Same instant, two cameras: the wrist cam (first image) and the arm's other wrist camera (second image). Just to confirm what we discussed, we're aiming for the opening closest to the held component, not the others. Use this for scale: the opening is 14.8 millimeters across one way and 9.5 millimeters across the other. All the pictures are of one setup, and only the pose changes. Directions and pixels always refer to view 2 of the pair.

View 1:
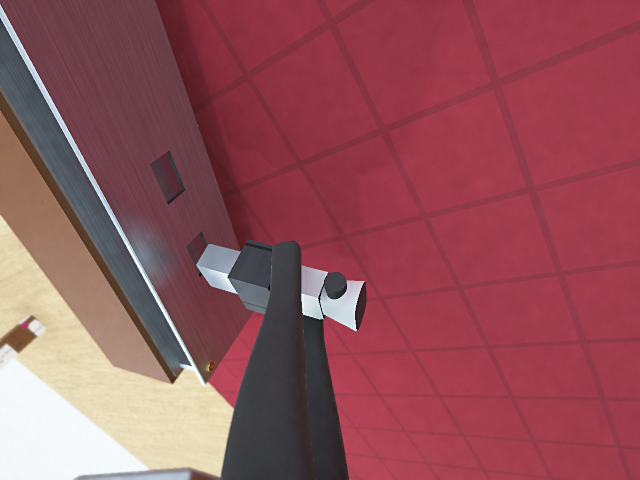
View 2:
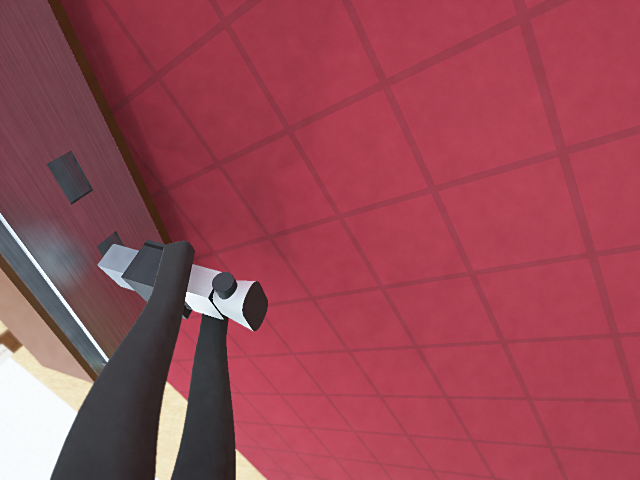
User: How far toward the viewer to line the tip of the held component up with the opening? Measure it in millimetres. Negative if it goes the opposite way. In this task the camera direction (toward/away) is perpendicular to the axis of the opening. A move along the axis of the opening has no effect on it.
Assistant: -9.1

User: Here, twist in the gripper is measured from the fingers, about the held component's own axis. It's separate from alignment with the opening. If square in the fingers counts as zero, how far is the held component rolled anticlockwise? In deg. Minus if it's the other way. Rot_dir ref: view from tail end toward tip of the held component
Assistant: 0

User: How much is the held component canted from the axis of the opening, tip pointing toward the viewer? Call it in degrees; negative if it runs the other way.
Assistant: 6

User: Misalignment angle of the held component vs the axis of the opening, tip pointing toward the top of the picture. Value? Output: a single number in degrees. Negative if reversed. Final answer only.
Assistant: 5
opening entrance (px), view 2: [115, 254]
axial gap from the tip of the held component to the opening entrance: 11.5 mm

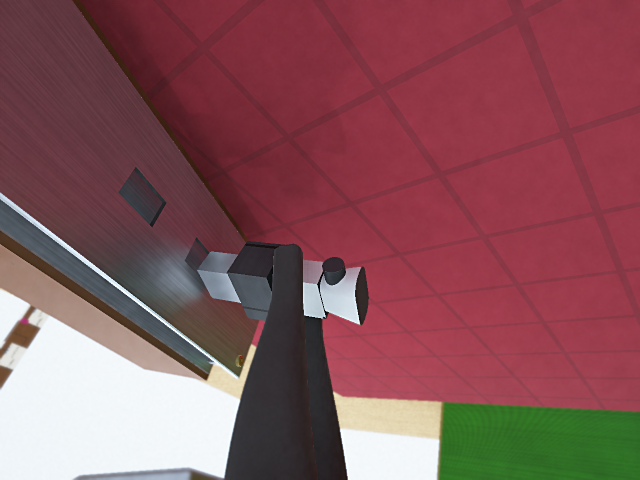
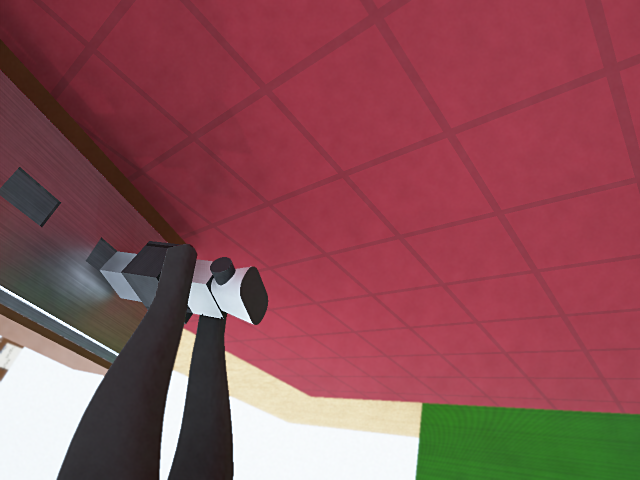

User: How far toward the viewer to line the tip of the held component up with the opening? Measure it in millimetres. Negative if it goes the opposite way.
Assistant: 2.1

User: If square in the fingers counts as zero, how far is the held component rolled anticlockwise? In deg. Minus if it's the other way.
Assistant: -12

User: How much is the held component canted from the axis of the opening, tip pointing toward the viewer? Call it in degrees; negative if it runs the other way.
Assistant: 1

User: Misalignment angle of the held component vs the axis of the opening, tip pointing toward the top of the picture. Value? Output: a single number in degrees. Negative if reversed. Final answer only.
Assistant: 4
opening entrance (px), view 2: [108, 261]
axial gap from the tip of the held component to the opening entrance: 2.5 mm

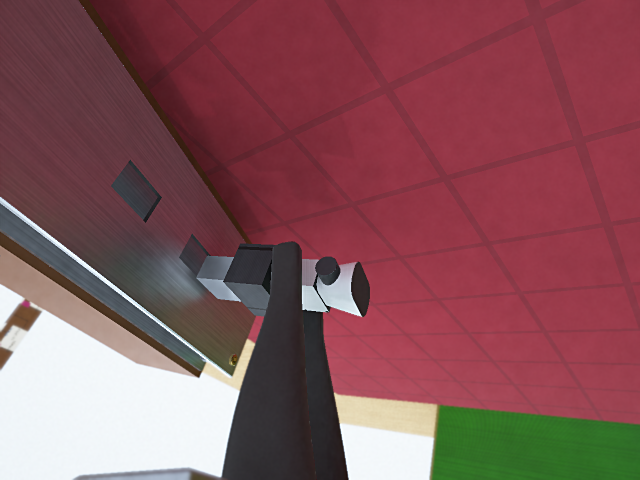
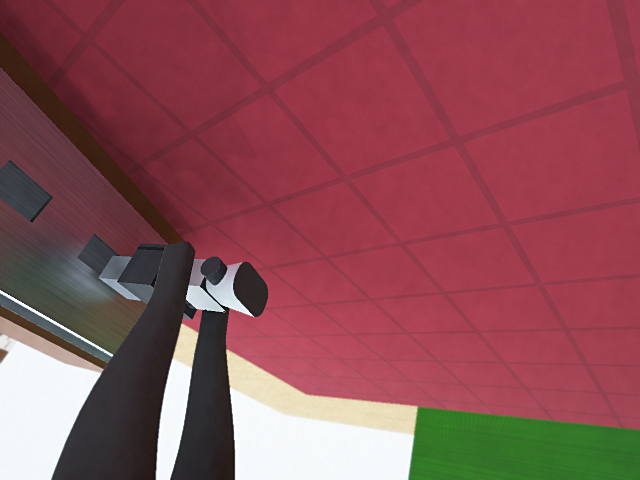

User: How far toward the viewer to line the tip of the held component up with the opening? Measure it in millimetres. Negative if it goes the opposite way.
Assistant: 6.3

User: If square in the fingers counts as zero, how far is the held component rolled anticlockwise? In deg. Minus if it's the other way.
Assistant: 0

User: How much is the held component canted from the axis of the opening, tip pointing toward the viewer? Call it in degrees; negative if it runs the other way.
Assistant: -2

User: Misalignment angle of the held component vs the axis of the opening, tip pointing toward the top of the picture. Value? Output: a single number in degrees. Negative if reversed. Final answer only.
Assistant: -2
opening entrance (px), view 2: [101, 258]
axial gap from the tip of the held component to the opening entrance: 2.2 mm

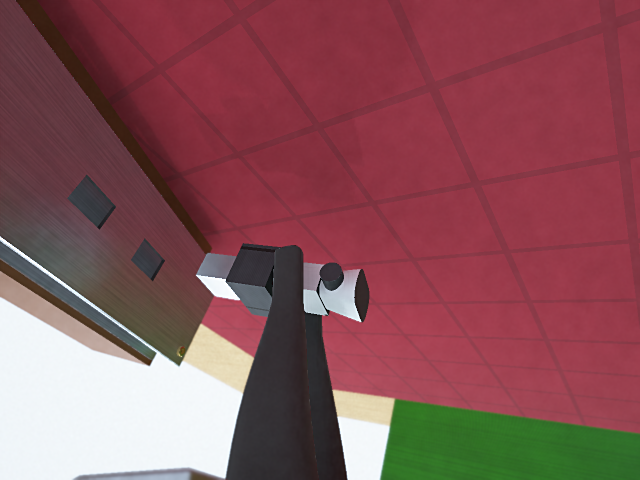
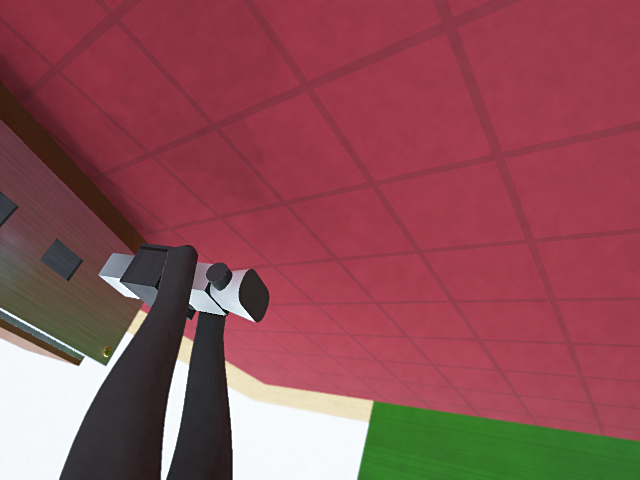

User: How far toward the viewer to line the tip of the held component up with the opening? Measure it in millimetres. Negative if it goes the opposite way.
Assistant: -1.5

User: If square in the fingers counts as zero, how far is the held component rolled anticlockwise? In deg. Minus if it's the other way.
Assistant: 0

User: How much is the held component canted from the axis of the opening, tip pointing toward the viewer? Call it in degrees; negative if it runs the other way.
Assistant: -2

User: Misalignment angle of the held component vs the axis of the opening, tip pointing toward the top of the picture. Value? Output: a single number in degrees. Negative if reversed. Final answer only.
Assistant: -2
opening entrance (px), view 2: [62, 260]
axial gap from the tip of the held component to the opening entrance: 27.8 mm

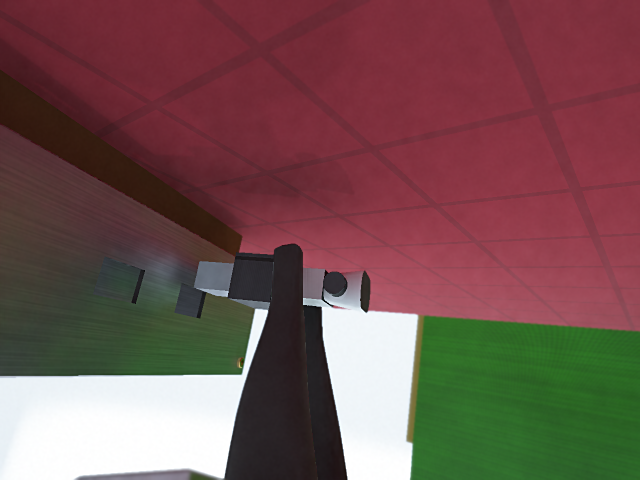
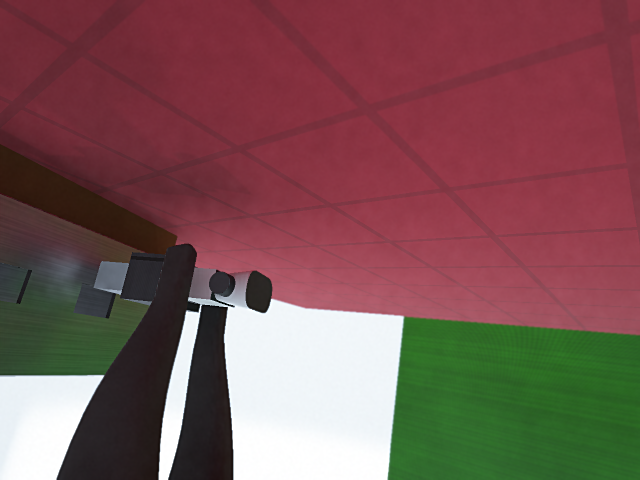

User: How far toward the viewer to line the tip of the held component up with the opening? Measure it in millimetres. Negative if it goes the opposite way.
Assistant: 0.3

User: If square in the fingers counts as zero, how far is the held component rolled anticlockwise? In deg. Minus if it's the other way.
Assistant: 18

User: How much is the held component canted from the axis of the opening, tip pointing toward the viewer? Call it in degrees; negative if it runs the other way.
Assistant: 2

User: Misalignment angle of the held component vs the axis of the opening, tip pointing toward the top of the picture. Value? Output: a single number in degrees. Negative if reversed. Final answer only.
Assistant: -2
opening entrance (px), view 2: [96, 301]
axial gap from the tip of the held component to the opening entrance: 4.0 mm
